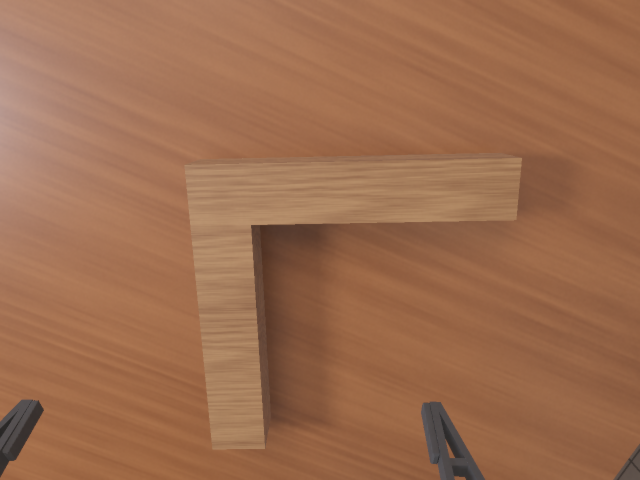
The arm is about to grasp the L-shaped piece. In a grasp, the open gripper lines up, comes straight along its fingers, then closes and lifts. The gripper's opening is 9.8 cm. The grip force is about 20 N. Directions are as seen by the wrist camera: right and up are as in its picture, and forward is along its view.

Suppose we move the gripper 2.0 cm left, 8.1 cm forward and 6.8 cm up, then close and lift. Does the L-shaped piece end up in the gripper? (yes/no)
no

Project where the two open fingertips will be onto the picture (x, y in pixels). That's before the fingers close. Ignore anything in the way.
[107, 181] and [333, 181]

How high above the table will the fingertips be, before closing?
2.4 cm
